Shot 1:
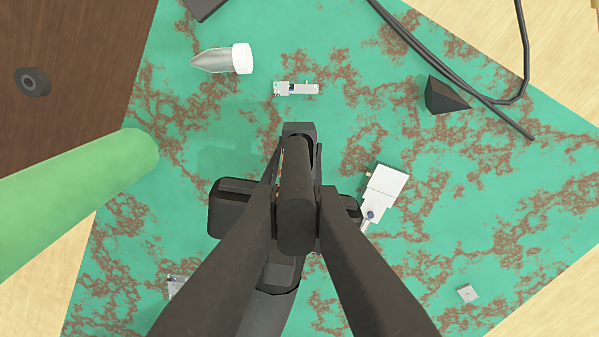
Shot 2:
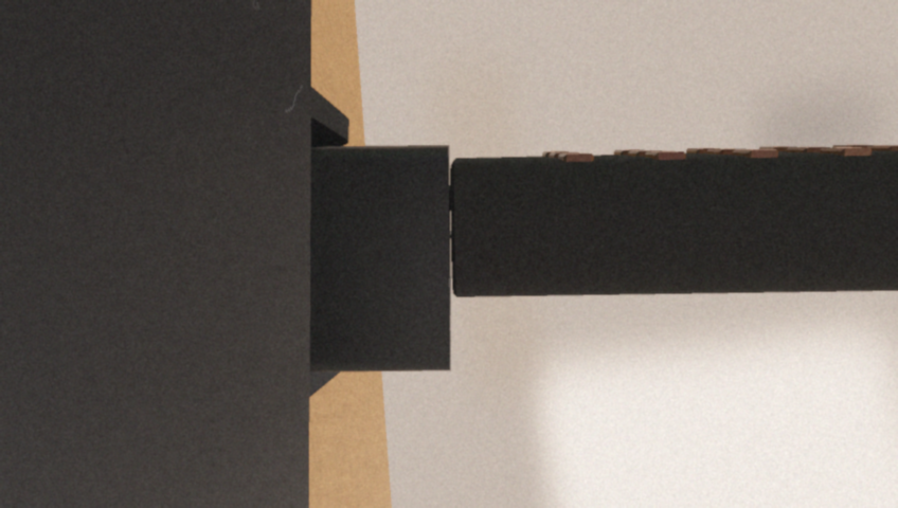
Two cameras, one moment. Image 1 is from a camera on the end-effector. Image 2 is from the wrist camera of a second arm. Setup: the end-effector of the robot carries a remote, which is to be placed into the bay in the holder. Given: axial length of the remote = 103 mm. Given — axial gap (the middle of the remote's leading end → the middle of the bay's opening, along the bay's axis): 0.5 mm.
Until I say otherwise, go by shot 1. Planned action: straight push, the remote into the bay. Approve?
No. Move the remote 2 mm to the right. Then guide it straight in.
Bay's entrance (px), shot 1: [299, 155]
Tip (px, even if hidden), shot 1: [296, 155]
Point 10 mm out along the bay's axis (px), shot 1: [299, 159]
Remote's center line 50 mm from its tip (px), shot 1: [296, 181]
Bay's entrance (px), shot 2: [449, 236]
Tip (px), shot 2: [452, 221]
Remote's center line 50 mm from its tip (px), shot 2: [781, 215]
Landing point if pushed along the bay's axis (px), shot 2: [449, 221]
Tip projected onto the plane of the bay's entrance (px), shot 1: [296, 155]
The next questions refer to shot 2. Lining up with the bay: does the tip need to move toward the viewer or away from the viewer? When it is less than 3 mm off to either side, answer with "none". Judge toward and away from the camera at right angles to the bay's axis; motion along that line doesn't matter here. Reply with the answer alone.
none
